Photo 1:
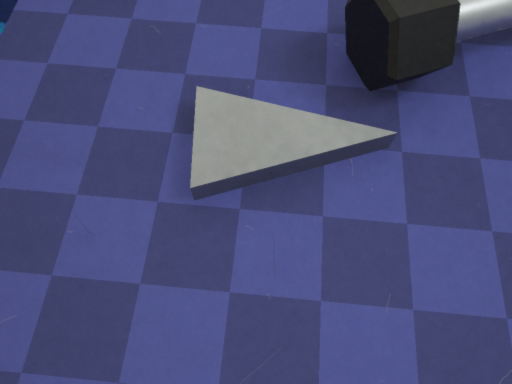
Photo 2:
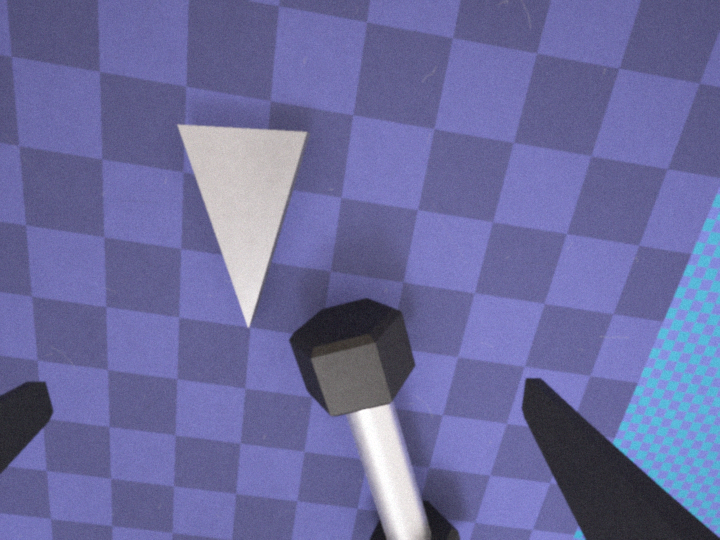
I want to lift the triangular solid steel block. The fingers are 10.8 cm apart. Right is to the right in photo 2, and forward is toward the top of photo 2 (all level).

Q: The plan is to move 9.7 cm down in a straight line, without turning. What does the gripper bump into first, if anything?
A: Nothing
